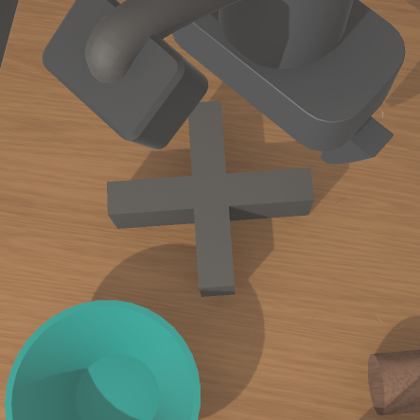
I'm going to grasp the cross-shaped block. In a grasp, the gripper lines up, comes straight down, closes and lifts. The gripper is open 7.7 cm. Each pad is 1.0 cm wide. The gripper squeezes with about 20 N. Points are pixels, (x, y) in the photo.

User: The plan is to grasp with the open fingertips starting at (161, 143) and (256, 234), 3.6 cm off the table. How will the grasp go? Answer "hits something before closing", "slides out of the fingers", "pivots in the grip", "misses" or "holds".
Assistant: misses
